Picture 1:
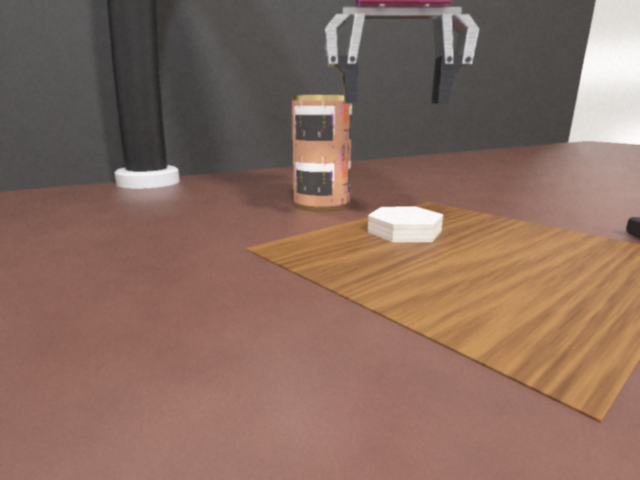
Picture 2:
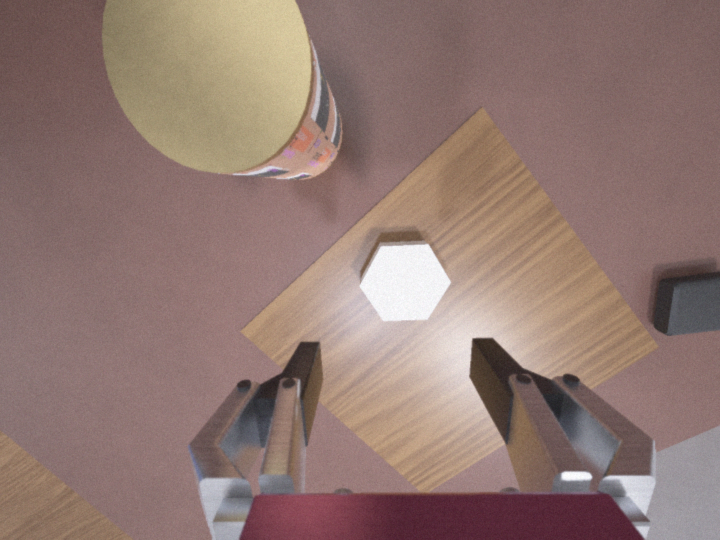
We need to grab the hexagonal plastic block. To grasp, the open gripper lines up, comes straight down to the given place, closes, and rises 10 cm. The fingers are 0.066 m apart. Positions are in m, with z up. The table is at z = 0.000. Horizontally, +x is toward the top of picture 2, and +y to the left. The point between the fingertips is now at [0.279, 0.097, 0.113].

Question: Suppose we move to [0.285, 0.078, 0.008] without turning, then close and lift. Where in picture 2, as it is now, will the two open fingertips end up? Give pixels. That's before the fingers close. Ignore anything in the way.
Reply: [365, 278] and [450, 276]

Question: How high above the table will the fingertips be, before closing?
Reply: 0.008 m

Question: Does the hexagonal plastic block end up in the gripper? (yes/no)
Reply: no
